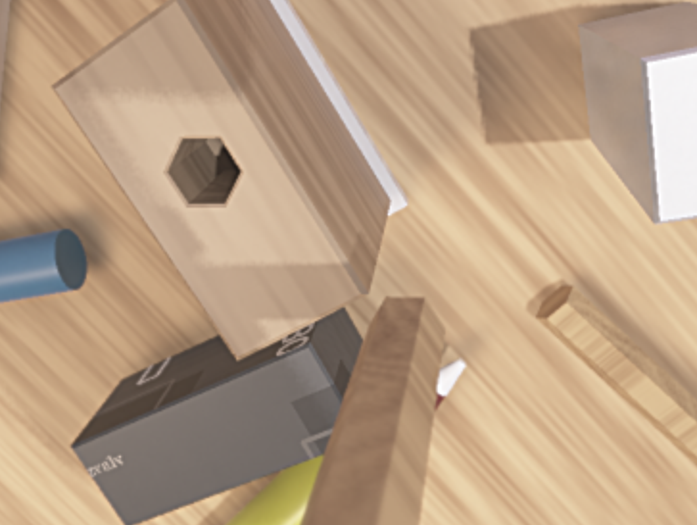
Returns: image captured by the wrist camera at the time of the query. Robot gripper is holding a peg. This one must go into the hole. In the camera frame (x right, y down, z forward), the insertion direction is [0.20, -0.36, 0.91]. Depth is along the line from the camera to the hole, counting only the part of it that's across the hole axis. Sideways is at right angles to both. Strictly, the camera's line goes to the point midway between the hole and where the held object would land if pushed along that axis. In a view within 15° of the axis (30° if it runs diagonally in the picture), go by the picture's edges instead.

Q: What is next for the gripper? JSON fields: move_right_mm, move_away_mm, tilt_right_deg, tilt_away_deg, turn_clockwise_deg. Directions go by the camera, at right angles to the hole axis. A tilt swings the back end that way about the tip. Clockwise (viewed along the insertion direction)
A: {"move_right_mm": -32.4, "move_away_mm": -1.3, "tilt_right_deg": 3, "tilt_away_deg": -1, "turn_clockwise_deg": 2}

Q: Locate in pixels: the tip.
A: [406, 327]

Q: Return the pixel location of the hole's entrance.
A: [203, 172]

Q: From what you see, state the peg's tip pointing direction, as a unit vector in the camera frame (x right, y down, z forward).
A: [0.25, -0.35, 0.90]

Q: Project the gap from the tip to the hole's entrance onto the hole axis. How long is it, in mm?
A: 12 mm

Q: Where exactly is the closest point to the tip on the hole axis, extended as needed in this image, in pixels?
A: [175, 196]

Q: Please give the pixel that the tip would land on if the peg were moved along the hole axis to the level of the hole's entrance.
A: [410, 290]

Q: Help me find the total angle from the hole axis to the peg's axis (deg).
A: 3
